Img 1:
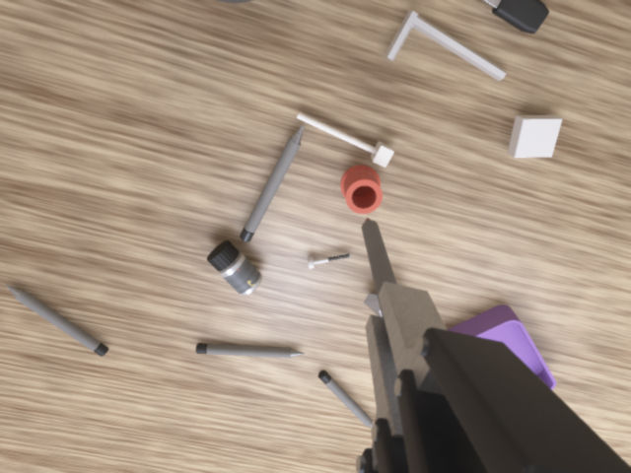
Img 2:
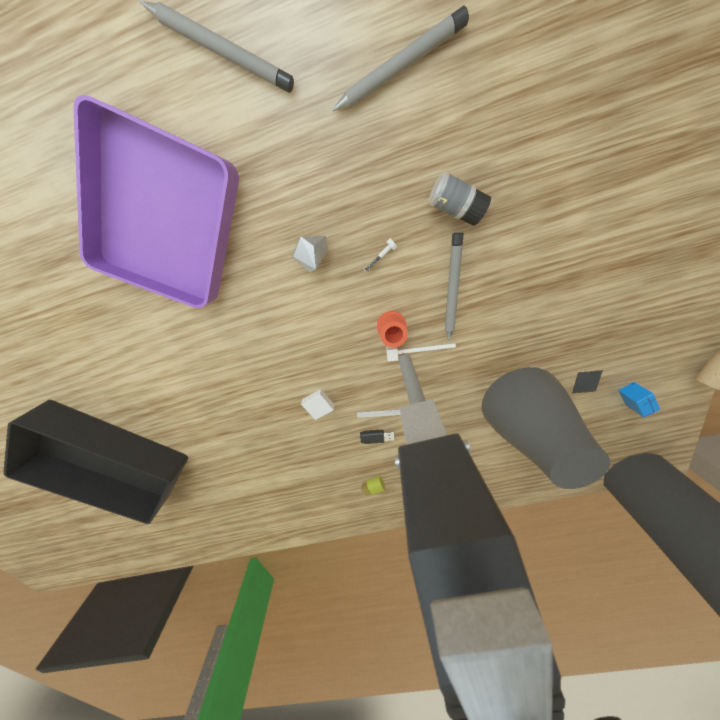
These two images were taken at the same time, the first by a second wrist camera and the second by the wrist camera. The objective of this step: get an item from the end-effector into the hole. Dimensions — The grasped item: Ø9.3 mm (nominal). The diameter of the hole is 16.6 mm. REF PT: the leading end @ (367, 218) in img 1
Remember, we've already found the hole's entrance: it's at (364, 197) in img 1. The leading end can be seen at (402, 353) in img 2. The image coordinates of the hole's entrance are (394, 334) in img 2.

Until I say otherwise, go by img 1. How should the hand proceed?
Shift the item 2.8 mm away from the camera. Then push it straight in.
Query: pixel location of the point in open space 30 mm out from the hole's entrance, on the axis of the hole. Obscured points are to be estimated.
(369, 216)
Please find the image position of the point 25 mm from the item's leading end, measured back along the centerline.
(373, 238)
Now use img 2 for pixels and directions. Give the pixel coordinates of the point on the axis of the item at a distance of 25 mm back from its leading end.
(407, 368)
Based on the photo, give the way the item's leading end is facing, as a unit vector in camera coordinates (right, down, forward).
[0.00, -0.47, 0.88]
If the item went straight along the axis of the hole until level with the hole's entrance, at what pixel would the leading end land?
(397, 335)
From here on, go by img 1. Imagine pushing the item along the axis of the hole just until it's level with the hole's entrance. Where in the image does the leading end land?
(360, 194)
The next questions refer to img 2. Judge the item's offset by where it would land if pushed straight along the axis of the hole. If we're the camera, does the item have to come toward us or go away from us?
toward us
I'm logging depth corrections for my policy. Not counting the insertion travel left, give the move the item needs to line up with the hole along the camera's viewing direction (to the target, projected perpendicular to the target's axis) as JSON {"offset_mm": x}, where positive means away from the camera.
{"offset_mm": -1.5}
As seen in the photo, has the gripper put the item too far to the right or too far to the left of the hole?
It has put it too far to the right.
